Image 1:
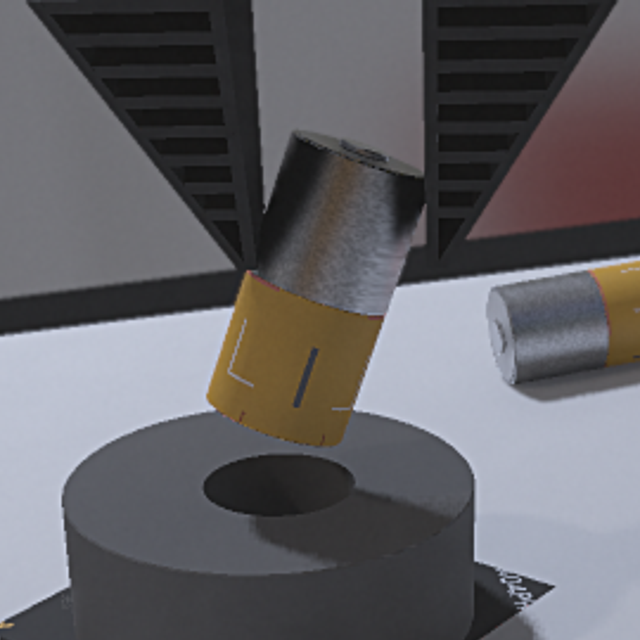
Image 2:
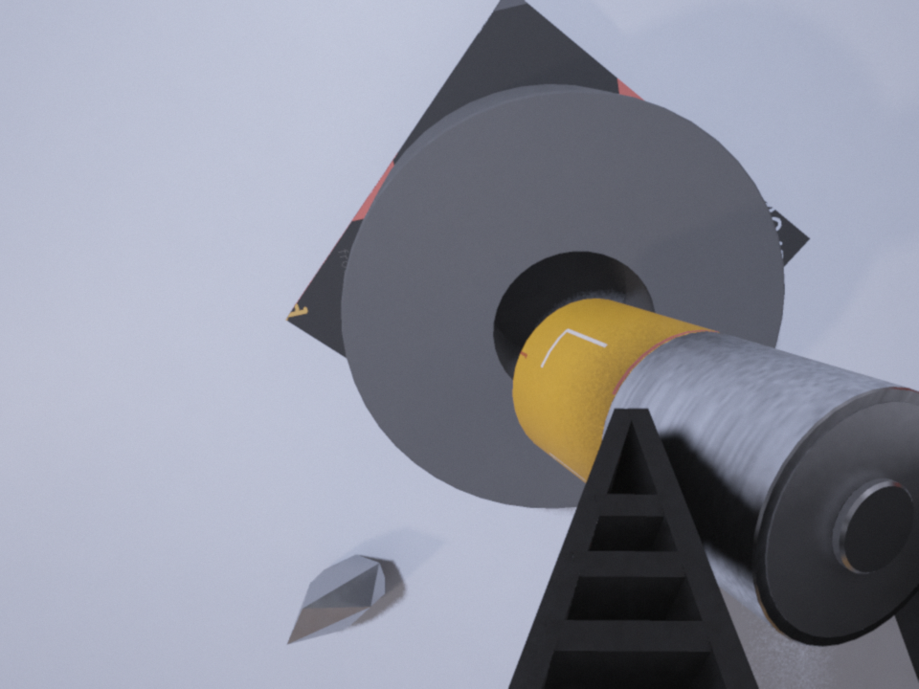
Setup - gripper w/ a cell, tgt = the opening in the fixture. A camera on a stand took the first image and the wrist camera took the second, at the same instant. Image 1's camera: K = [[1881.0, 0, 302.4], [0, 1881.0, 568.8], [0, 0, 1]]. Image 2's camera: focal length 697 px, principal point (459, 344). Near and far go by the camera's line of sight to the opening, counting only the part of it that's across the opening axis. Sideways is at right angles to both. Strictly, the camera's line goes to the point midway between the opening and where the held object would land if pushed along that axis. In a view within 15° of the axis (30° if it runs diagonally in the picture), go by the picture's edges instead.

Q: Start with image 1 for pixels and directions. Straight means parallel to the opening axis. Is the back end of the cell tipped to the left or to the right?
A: right
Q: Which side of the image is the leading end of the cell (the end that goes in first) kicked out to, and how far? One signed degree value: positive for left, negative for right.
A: 20°
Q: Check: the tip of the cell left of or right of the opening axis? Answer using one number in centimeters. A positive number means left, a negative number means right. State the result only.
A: 0.05
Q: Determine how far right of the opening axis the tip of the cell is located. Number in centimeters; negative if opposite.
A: -0.05
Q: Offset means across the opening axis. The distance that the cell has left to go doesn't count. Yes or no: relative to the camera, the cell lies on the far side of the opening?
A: No
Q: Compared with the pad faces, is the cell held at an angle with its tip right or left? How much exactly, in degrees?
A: Left, 20°
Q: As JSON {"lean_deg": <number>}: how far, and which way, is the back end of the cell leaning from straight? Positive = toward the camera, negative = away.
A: {"lean_deg": -7}
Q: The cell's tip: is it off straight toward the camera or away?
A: Toward, by 7°.
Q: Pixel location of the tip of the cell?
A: (273, 419)
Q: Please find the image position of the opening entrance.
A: (279, 483)
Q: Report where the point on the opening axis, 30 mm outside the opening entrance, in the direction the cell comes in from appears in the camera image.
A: (272, 331)
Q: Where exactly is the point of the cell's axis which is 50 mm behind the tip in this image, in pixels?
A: (363, 153)
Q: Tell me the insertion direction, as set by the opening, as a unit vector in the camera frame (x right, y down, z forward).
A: [0.03, 0.89, 0.45]
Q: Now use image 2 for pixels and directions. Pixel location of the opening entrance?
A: (574, 330)
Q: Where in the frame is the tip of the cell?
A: (586, 379)
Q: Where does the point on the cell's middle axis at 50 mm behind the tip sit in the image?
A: (867, 523)
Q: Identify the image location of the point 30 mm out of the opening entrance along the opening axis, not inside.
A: (611, 410)
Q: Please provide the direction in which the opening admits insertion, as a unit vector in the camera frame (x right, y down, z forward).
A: [-0.01, -0.38, 0.92]
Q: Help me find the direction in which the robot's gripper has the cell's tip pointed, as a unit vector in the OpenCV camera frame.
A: [-0.35, -0.22, 0.91]
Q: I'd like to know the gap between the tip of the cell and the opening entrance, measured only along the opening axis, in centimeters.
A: 1.41 cm
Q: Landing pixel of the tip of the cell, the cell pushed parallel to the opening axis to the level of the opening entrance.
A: (571, 345)
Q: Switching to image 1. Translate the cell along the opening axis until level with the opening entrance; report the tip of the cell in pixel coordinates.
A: (276, 490)
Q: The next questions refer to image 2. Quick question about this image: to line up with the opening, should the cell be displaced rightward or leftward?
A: It should be displaced rightward.
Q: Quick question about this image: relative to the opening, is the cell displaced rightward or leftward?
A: It's displaced leftward.
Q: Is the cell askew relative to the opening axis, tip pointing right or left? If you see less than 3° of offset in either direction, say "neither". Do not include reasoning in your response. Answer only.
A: Left
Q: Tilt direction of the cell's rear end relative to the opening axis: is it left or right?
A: Right
